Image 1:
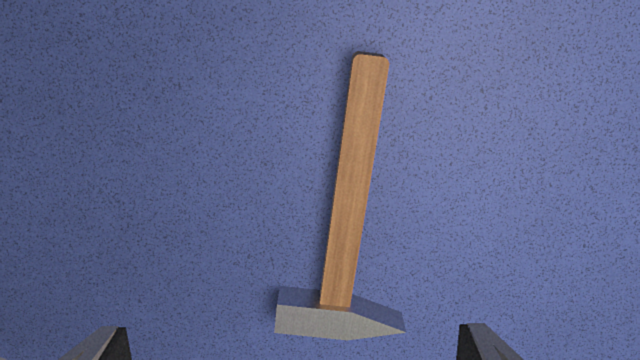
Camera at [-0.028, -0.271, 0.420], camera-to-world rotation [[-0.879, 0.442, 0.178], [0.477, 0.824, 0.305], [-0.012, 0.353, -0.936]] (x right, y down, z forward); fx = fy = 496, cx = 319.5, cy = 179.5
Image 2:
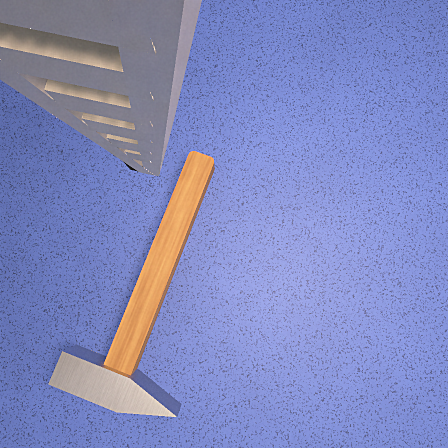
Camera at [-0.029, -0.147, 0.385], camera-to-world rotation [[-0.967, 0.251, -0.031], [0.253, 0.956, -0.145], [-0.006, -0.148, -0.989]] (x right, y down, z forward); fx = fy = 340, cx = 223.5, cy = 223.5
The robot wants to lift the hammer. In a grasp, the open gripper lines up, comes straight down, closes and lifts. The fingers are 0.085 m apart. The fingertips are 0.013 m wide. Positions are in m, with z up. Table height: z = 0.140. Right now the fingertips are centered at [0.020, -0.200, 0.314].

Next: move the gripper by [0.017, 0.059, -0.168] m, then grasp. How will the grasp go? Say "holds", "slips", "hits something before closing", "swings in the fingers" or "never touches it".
holds
